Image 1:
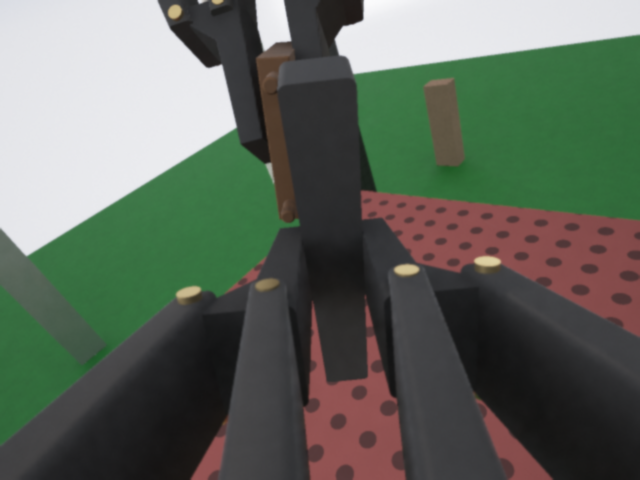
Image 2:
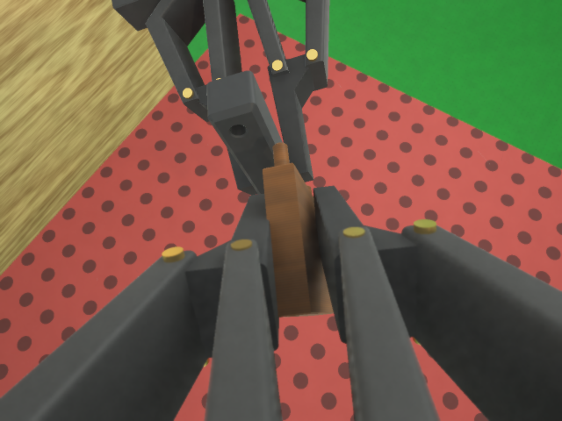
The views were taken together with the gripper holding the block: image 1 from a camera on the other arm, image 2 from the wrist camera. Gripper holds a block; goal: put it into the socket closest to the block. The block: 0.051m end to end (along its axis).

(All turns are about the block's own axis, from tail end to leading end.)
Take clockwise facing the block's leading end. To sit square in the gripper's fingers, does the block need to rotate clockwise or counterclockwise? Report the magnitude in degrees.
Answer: counterclockwise, 11 degrees
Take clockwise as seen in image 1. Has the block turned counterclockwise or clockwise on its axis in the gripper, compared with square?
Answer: clockwise
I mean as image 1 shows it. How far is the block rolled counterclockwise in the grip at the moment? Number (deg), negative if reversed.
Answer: -11
